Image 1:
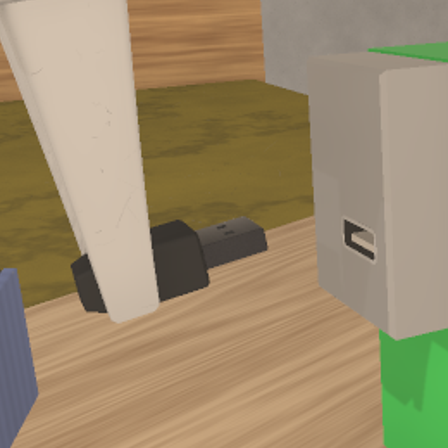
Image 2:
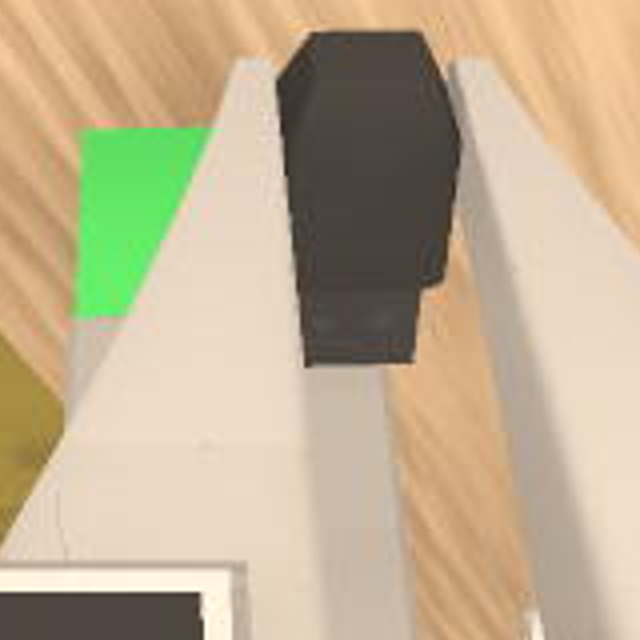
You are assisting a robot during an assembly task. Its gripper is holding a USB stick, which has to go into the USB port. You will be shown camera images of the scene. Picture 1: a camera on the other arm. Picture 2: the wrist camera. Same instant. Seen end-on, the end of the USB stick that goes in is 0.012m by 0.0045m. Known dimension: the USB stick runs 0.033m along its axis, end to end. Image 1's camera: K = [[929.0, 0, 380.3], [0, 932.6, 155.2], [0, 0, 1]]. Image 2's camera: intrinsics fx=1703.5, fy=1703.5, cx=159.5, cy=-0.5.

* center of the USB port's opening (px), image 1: [358, 239]
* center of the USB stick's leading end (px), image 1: [256, 232]
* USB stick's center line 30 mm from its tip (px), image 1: [97, 281]
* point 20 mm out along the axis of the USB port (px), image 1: [254, 258]
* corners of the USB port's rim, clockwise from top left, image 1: [343, 218], [373, 233], [374, 261], [344, 243]
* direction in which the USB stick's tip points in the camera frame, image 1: [0.89, -0.26, 0.38]
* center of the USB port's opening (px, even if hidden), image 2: [180, 440]
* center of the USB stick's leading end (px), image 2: [344, 349]
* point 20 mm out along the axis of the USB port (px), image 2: [174, 314]
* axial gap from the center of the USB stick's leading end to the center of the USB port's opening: 14.0 mm
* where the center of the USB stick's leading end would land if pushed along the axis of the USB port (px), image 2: [339, 435]
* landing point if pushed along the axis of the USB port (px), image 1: [324, 220]
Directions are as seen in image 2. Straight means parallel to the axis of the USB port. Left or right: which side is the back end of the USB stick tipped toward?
Right
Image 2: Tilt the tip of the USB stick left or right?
Right
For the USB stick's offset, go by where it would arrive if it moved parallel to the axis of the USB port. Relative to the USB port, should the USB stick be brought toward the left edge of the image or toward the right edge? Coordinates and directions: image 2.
It should be brought toward the left edge.
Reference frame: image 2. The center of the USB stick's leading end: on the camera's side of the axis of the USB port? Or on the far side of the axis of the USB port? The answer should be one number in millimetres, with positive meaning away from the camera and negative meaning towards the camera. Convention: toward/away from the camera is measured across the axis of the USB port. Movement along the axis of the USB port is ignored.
0.9
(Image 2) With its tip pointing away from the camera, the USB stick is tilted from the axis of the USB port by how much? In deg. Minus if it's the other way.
-8
